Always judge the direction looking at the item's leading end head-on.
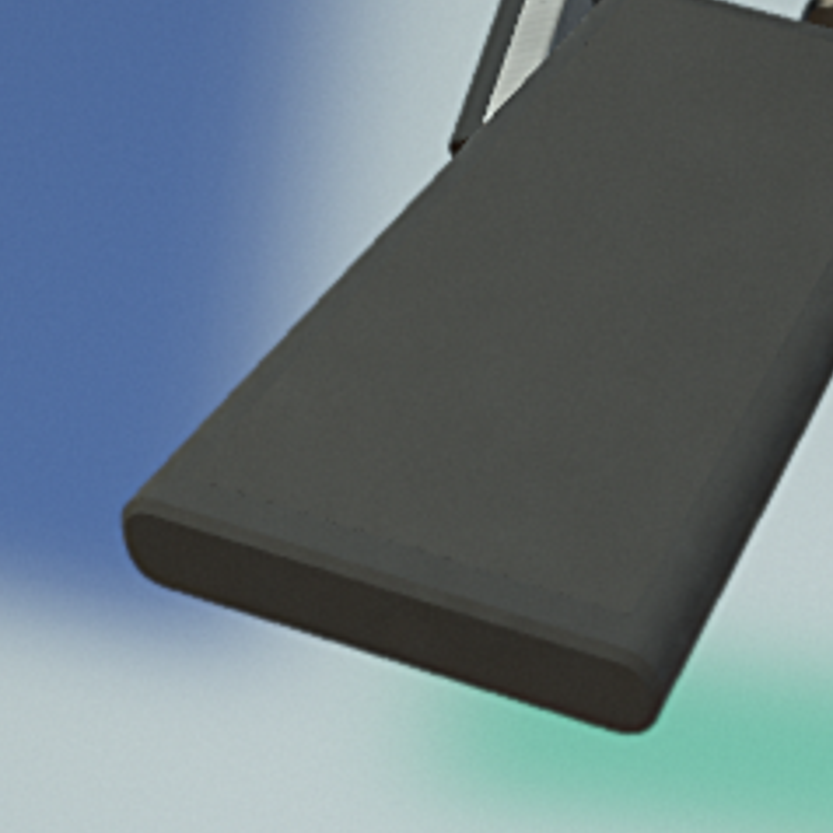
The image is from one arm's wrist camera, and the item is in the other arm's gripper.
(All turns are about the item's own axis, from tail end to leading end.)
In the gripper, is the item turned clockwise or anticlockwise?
clockwise
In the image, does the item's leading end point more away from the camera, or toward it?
toward
